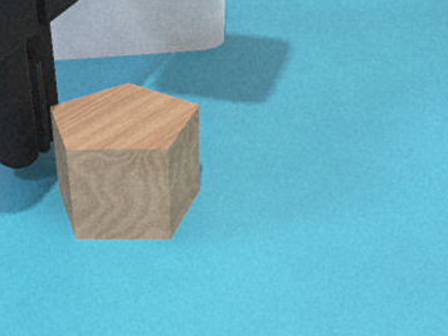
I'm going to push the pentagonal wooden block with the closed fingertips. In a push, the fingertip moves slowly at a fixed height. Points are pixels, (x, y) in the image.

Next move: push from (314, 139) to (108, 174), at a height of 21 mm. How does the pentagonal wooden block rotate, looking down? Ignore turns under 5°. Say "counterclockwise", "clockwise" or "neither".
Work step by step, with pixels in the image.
In the image, it goes mostly left.
The center of mass is at (125, 161). Projected to the push's height, it's at (123, 142).
The push's line passes below the center of mass.
Pushing left, below the center of mass, turns it clockwise.
Answer: clockwise
